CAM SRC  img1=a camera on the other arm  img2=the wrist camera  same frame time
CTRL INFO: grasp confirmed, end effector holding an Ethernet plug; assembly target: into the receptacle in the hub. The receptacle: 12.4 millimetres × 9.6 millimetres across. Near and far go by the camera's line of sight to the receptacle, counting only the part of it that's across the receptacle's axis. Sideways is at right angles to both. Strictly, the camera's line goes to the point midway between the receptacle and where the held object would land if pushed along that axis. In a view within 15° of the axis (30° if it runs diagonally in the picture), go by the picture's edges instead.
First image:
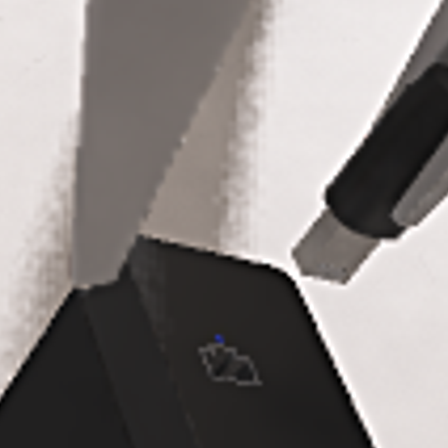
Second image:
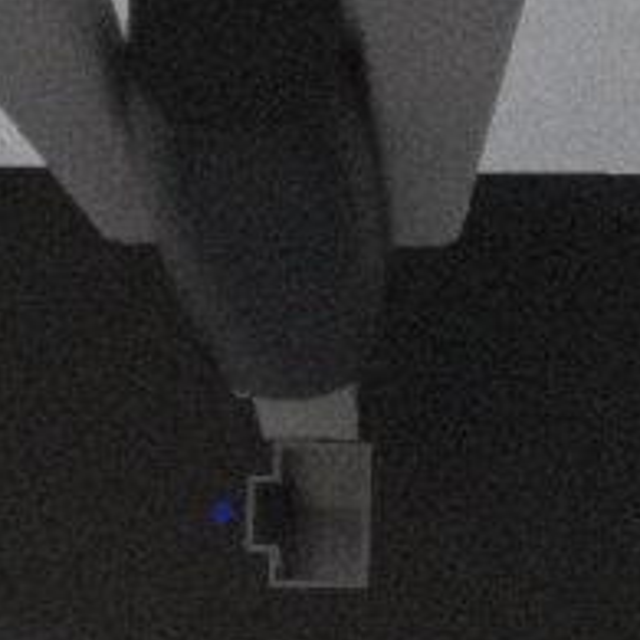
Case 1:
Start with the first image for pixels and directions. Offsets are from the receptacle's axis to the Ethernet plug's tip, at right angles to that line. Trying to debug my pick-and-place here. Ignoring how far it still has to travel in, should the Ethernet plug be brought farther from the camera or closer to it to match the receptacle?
Farther

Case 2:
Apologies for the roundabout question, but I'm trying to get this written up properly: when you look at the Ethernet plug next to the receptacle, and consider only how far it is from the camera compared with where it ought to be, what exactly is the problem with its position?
It's too close to the camera

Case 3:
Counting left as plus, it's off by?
-1.3 mm

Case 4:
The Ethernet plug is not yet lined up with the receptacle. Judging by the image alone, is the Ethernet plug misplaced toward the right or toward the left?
Toward the right
